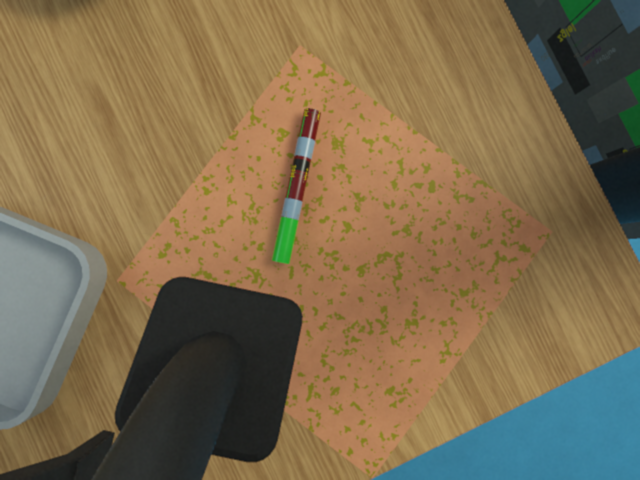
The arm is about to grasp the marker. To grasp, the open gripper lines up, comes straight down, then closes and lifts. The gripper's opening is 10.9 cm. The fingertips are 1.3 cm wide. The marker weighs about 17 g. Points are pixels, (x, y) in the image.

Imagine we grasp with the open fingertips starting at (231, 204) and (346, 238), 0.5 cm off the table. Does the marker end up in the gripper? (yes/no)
yes
